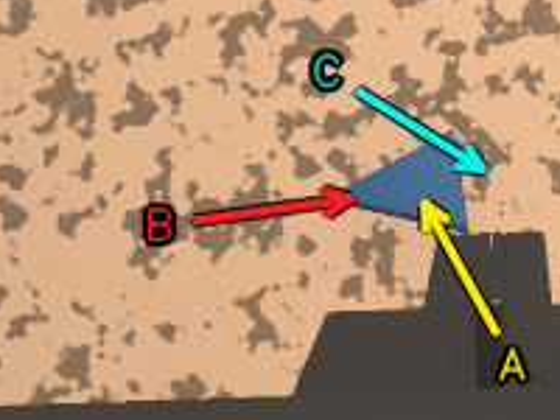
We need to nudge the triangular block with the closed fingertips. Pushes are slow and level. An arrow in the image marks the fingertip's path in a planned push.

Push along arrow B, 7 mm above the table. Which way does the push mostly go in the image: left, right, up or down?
right

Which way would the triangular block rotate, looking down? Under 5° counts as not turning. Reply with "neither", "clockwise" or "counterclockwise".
neither
